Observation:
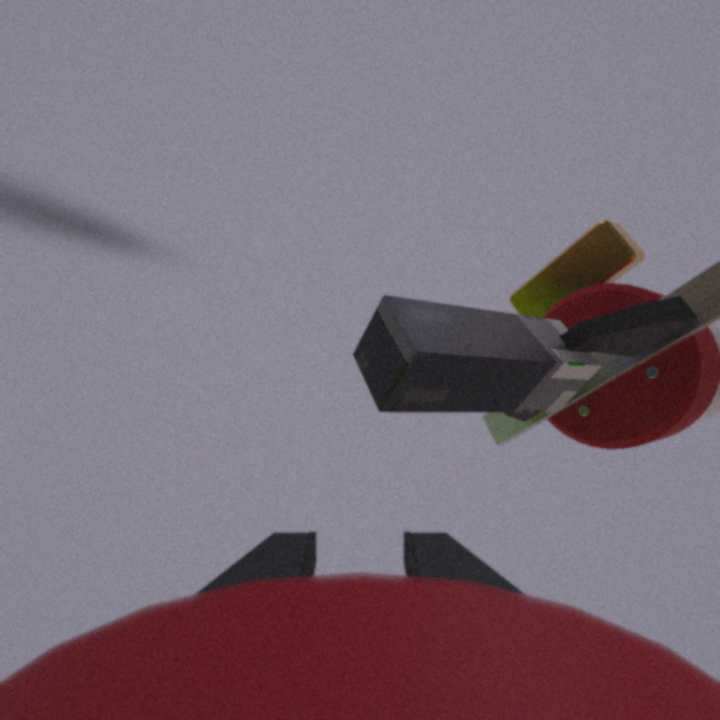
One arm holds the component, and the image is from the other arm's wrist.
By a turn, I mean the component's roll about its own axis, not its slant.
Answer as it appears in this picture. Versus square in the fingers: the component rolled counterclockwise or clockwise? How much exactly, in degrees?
11.7 degrees counterclockwise
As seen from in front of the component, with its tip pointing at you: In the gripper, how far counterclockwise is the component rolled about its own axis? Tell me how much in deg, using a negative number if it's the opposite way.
11.7
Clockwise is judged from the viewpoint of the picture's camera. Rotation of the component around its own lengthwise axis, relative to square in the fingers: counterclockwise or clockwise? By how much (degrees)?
11.7 degrees counterclockwise
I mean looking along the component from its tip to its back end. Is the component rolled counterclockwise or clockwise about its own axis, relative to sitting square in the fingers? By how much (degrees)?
11.7 degrees counterclockwise
